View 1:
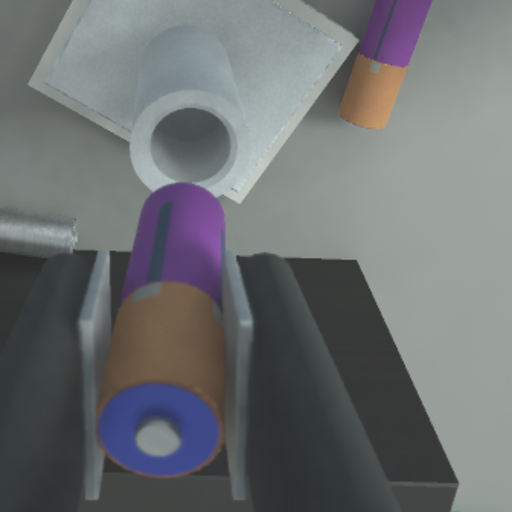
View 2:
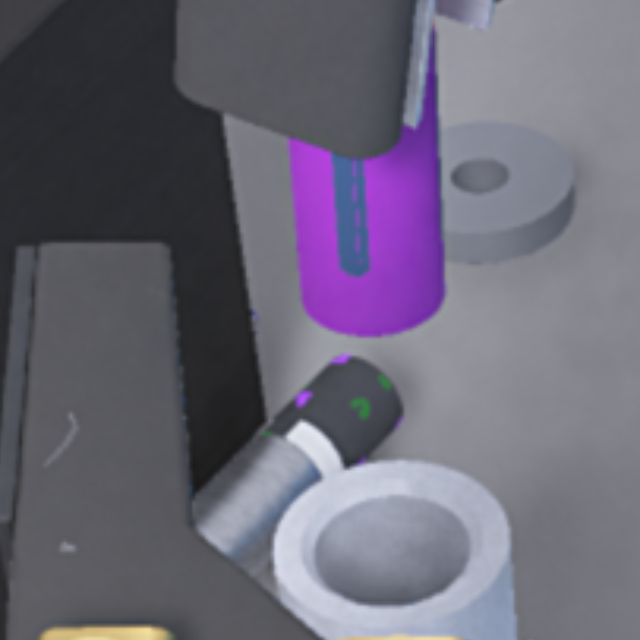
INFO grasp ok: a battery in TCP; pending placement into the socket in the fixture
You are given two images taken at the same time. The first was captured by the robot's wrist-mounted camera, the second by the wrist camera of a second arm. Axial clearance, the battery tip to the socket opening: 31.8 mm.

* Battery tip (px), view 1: (182, 219)
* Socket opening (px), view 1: (190, 148)
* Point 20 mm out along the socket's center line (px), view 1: (193, 189)
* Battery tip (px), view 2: (373, 297)
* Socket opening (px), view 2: (391, 541)
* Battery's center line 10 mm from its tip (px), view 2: (368, 212)
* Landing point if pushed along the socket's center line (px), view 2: (397, 527)
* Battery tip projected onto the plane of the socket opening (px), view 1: (179, 149)

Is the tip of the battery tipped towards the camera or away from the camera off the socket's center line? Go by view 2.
Towards

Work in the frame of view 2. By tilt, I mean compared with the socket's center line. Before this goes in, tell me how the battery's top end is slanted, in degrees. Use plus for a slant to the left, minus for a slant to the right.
-2°

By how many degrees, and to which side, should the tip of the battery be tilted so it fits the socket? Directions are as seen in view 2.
2° to the right

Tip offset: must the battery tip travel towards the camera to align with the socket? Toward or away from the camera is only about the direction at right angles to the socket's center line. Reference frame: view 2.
Yes

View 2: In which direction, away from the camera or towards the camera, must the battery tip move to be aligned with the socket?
Towards

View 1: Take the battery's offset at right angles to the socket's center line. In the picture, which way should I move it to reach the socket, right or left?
right

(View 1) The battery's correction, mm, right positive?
2.2 mm
